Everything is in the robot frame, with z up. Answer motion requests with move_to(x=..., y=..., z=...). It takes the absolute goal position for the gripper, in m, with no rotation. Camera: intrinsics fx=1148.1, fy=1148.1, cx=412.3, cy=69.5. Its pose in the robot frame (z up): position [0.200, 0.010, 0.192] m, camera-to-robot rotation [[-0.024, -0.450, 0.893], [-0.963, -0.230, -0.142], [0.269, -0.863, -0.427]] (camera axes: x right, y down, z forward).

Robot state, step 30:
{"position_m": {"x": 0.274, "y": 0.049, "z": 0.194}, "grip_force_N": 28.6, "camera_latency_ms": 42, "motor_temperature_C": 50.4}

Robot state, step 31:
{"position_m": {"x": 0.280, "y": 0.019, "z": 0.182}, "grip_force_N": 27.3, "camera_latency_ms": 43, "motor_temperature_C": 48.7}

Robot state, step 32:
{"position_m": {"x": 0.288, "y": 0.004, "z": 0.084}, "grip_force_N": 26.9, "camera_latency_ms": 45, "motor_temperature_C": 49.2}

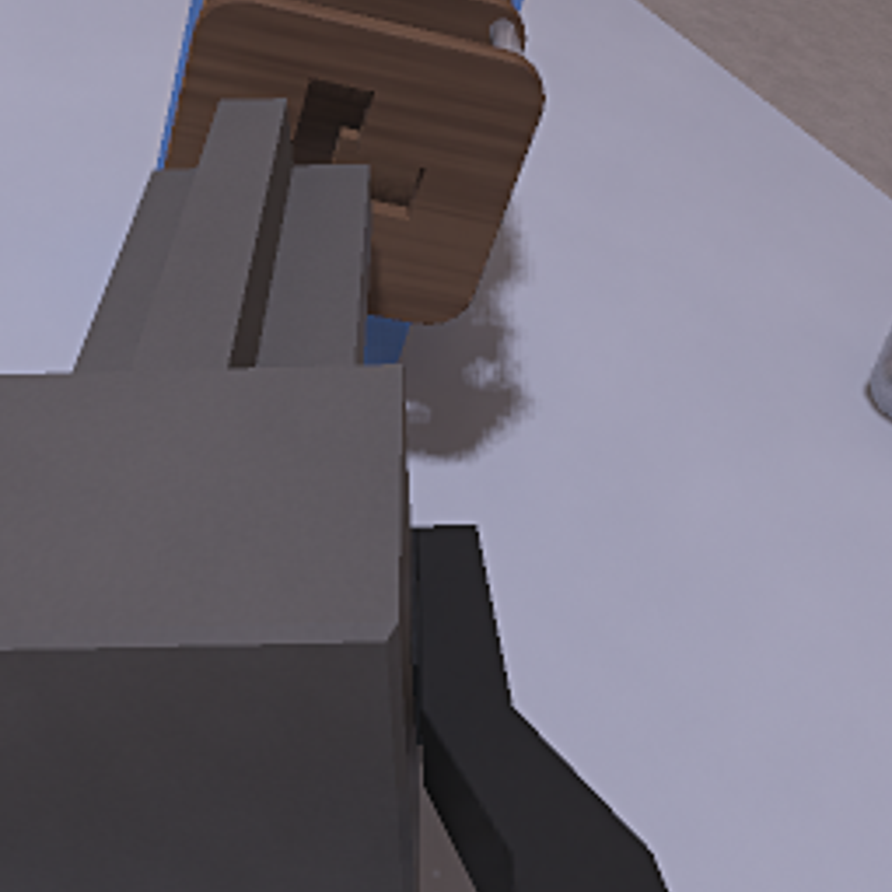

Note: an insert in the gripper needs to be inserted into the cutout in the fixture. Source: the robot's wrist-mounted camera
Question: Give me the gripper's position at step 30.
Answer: {"x": 0.274, "y": 0.049, "z": 0.194}
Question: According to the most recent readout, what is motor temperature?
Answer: 49.2 C
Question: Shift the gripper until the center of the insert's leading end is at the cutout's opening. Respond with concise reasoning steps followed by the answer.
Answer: Now at {"x": 0.288, "y": 0.004, "z": 0.084}
Move by {"x": 0.009, "y": -0.009, "z": 0.001}
x: 0.288 + 0.009 = 0.297
y: 0.004 - 0.009 = -0.005
z: 0.084 + 0.001 = 0.085
Answer: move_to(x=0.297, y=-0.005, z=0.085)
